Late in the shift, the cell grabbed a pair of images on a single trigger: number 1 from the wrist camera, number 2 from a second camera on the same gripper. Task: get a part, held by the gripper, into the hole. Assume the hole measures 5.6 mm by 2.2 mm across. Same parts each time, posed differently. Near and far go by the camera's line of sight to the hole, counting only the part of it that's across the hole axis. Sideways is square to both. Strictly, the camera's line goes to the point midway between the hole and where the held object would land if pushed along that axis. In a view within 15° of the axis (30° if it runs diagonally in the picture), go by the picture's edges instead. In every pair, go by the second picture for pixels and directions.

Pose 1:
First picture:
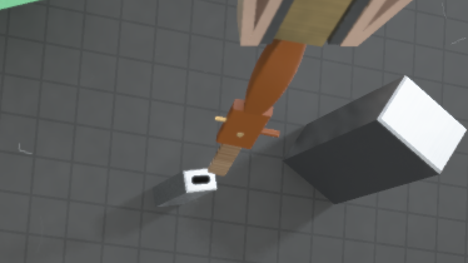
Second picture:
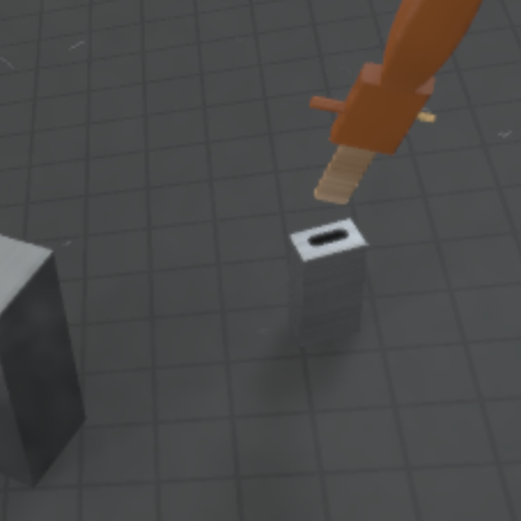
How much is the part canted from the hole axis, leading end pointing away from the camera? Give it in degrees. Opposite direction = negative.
15

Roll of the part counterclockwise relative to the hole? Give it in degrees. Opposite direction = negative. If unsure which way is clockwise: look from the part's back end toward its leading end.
-25

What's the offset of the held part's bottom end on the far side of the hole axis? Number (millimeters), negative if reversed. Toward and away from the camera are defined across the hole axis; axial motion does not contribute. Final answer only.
0.0

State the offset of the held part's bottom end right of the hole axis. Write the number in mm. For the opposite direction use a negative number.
0.0
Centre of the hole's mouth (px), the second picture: (328, 237)
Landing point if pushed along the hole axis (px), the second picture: (328, 237)
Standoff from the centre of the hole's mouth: 7.9 mm

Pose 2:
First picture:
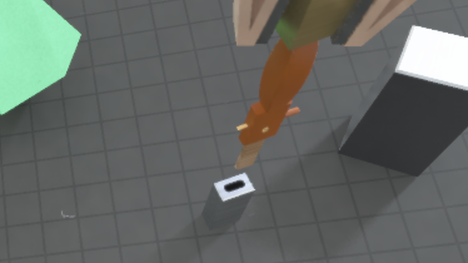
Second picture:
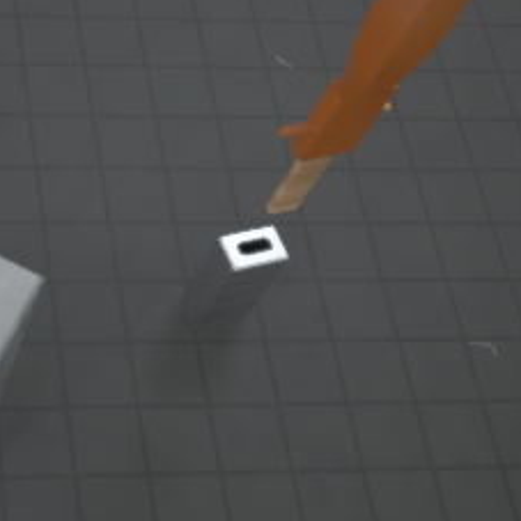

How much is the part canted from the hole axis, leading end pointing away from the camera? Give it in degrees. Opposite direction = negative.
0

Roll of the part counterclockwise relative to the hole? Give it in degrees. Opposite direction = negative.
0

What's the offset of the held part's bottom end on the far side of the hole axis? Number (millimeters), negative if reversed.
-0.2
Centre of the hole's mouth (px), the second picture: (254, 246)
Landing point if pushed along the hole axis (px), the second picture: (254, 247)
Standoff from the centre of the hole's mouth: 10.8 mm
